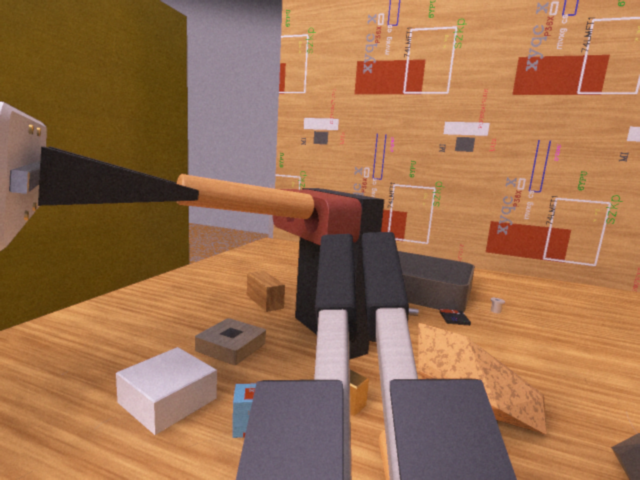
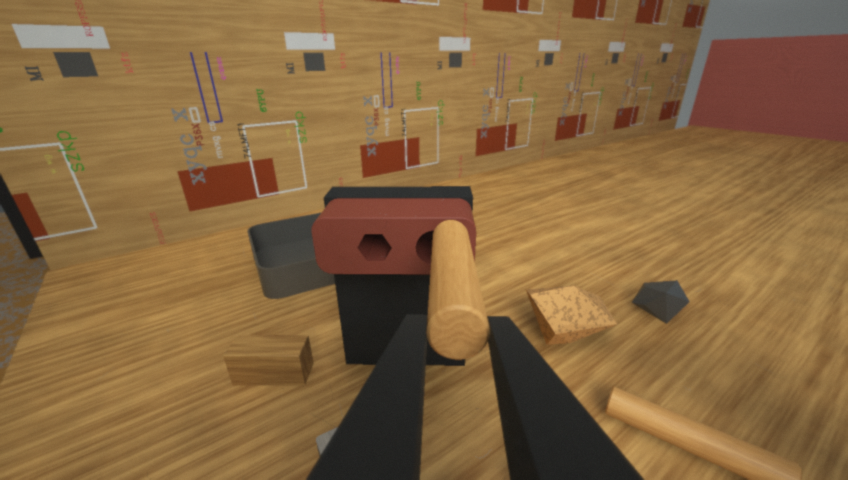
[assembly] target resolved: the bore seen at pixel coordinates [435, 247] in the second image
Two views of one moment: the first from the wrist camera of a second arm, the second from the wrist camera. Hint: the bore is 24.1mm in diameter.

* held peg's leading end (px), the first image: [307, 206]
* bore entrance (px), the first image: [311, 219]
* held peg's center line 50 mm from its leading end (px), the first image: [251, 199]
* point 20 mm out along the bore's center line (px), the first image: [291, 220]
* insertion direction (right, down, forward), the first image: [0.83, -0.06, 0.55]
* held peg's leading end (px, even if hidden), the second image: [450, 236]
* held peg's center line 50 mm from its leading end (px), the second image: [453, 270]
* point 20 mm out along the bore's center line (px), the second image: [434, 263]
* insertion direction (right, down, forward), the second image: [0.03, -0.43, 0.90]
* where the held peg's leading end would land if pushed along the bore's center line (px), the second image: [450, 229]
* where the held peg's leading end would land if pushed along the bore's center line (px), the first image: [317, 206]

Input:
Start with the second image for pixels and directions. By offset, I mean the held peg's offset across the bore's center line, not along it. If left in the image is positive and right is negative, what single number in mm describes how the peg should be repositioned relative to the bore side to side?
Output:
+9.6 mm

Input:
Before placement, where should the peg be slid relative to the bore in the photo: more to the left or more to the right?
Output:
It should be slid more to the left.

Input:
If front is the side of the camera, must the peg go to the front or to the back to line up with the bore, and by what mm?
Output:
To the back, 12.1 mm.

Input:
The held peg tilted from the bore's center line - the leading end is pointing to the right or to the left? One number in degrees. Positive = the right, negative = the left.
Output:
+1

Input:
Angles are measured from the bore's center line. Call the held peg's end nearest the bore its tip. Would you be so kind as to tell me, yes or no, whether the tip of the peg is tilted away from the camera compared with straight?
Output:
Yes
